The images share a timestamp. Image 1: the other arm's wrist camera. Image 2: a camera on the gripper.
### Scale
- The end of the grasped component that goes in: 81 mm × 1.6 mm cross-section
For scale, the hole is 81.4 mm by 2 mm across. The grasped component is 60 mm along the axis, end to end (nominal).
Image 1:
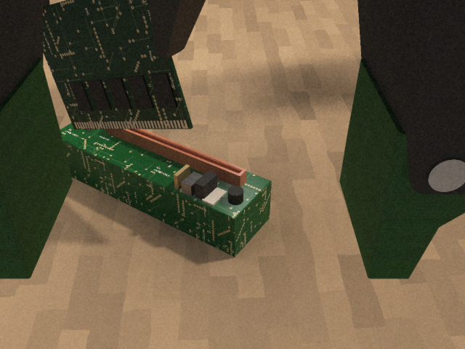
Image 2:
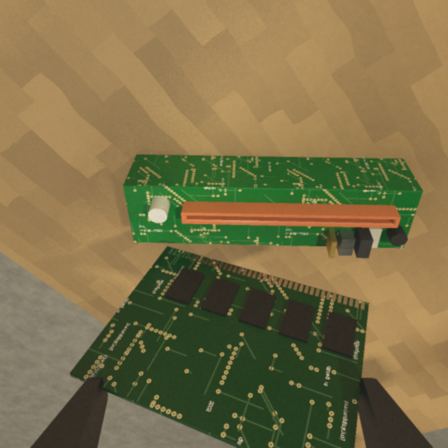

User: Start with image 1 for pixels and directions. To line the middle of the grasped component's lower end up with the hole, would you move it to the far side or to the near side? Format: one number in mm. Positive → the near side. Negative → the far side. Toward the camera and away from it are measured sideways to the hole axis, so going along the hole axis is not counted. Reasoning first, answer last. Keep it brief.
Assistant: Image 1: leading end at (127, 128), hole at (170, 143)
Image 2: leading end at (260, 273), hole at (289, 220)
Let g be the gap along the axis, d the offset away from image 1's camera, and s the offset to the right in image 1
s ≈ -19.1 mm
In image 1 it looks 8.9 mm out along the axis: 0.83 g + 0.56 d + 0.03 s = 8.9
In image 2 it looks 18.9 mm out along the axis: 0.67 g - 0.61 d - 0.43 s = 18.9
Solving: g = 13.3 mm, d = -2.9 mm
Answer: -2.9
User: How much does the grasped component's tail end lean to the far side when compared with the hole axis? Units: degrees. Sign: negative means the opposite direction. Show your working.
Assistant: If it were straight, the grasped component would be seen about 58° from end-on
It's seen about 75° from end-on
Its tail end leans 75 - 58 = 17° to the far side, so its leading end points to the near side
Answer: 17
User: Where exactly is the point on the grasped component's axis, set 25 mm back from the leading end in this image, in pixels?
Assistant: (108, 76)
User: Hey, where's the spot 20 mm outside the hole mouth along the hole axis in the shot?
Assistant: (166, 108)
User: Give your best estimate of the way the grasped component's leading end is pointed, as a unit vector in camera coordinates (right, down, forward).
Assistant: [0.25, 0.88, 0.40]
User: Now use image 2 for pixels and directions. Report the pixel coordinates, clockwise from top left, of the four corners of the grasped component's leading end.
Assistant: (171, 246), (363, 300), (362, 304), (171, 249)
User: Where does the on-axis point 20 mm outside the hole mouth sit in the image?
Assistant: (294, 258)
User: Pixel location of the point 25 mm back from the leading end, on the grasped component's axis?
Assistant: (238, 324)
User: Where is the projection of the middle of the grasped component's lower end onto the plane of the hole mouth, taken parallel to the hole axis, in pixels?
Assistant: (259, 248)
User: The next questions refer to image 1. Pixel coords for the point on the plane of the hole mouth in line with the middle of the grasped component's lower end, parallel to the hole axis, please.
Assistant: (131, 152)
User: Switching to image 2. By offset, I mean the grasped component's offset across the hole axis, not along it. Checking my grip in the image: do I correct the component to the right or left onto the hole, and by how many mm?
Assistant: Right, 13.1 mm
